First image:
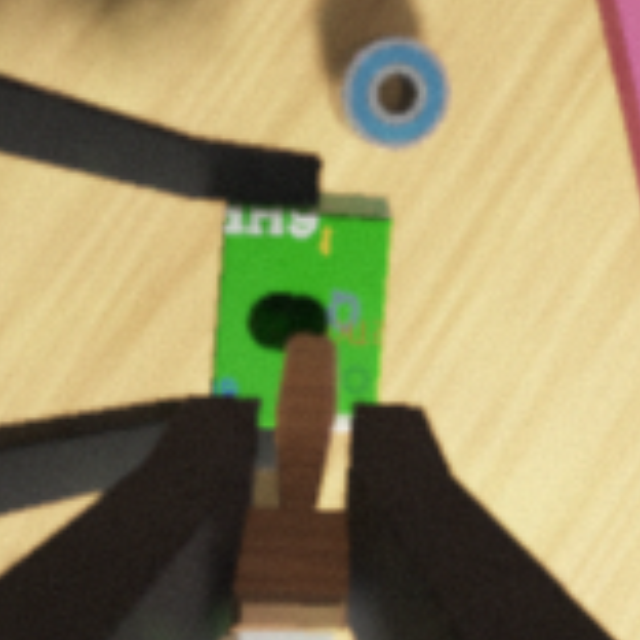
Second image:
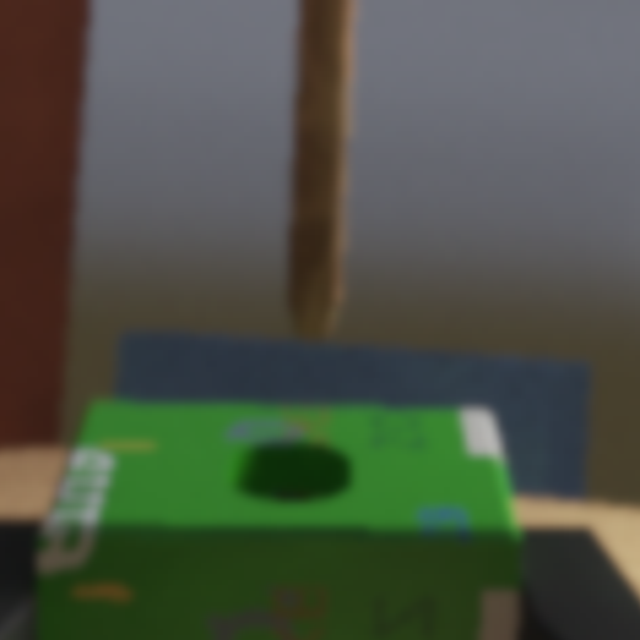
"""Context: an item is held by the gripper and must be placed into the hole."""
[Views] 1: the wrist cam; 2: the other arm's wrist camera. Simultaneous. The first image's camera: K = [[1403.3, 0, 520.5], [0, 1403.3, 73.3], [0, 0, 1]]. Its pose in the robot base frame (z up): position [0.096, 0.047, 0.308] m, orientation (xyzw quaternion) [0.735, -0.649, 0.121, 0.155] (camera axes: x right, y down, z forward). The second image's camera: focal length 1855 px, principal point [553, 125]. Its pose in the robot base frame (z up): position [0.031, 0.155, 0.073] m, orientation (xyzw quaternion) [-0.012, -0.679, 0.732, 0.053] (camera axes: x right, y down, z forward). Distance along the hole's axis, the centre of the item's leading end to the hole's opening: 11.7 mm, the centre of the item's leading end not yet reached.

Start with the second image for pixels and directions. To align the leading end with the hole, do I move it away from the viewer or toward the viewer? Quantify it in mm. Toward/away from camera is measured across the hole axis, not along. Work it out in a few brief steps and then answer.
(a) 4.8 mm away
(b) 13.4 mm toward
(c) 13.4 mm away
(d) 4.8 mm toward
Leading end at [311, 332], hole at [291, 470]
Gap along the axis ≈ 11.7 mm
Pushed straight in, it lands at [306, 451]
Its miss has a component of 18.8 px away from the viewer
Scale that way ≈ 3.95 px/mm
Offset = 18.8 / 3.95 = 4.8 mm
=> d

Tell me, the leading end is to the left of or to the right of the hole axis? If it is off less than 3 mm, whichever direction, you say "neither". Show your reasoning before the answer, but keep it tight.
Leading end at [311, 332], hole at [291, 470]
Gap along the axis ≈ 11.7 mm
Pushed straight in, it lands at [306, 451]
Its miss has a component of 14.3 px to the right
Scale that way ≈ 10.78 px/mm
Offset = 14.3 / 10.78 = 1.3 mm
=> neither

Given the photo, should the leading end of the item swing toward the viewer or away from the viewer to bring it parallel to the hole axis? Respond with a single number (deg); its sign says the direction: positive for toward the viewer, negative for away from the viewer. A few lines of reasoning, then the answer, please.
If it were straight, the item would be seen about 73° from end-on
It's seen about 73° from end-on
Its rear end leans 73 - 73 = 0°
=> 0

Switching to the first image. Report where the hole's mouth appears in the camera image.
[288, 322]

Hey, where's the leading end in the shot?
[312, 344]

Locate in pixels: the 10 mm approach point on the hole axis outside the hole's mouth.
[286, 333]

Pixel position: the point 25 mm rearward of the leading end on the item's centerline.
[309, 379]

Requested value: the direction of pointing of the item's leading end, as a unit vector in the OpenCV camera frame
[-0.13, -0.03, 0.99]

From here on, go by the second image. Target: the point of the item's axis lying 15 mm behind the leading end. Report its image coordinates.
[318, 174]

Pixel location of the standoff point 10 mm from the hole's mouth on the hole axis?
[295, 365]

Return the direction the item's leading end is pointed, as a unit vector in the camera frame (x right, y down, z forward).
[-0.07, 0.98, 0.18]

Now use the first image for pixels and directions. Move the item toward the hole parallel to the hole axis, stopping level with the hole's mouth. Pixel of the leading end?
[313, 330]
